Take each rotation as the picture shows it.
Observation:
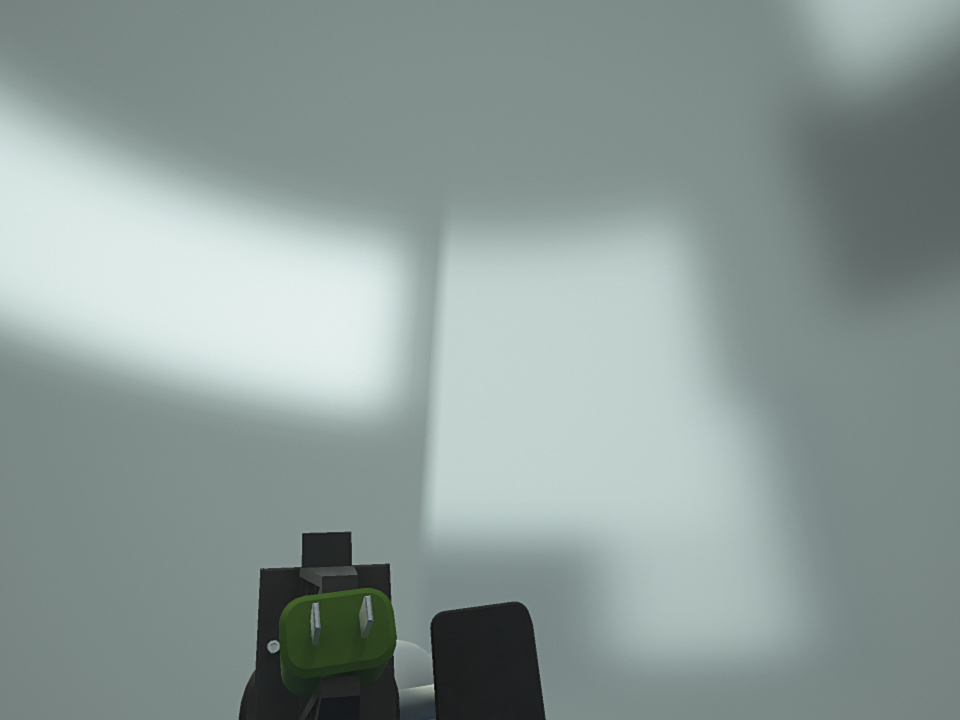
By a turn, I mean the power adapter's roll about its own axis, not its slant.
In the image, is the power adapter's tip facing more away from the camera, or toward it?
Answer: toward

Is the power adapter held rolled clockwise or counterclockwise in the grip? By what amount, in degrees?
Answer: 5° counterclockwise
